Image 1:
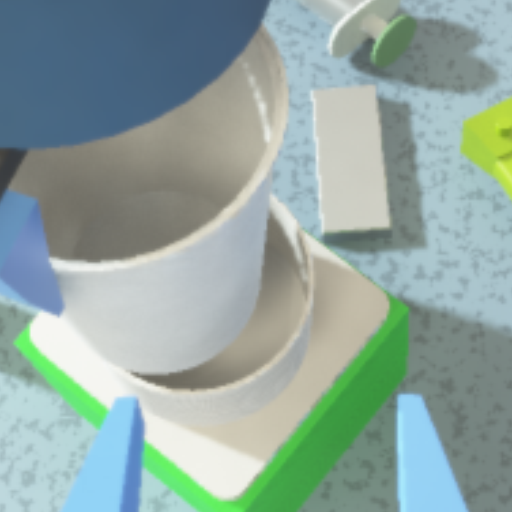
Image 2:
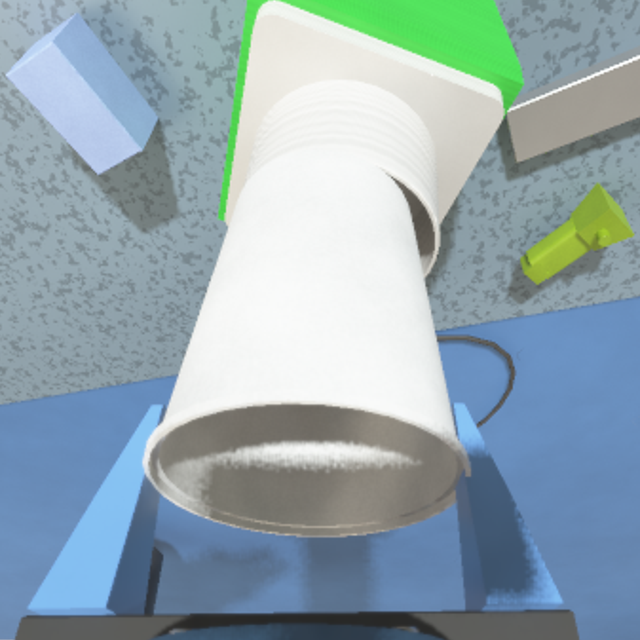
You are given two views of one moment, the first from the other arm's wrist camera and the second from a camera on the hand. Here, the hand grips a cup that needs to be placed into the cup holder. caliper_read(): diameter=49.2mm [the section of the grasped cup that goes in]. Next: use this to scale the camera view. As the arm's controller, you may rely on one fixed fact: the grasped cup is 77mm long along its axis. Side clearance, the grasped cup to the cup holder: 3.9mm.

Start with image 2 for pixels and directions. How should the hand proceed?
Swing the cup's back end 2° left and 2° farther from the camera, pivoting on its tip. Shift the cup 4.3 mm right and 6.9 mm farther from the camera. Then guide it straight in.
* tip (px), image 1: (160, 278)
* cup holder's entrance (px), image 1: (193, 277)
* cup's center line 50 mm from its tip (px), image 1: (128, 178)
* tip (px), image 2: (324, 230)
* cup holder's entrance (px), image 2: (337, 246)
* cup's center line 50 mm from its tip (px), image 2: (315, 376)
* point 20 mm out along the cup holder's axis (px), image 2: (332, 298)
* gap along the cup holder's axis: 1.7 mm
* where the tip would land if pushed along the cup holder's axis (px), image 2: (324, 226)
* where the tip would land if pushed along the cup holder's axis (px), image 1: (161, 280)
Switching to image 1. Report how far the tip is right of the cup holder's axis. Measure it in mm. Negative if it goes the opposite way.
-8.0
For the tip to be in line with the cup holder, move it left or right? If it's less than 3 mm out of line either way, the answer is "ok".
right
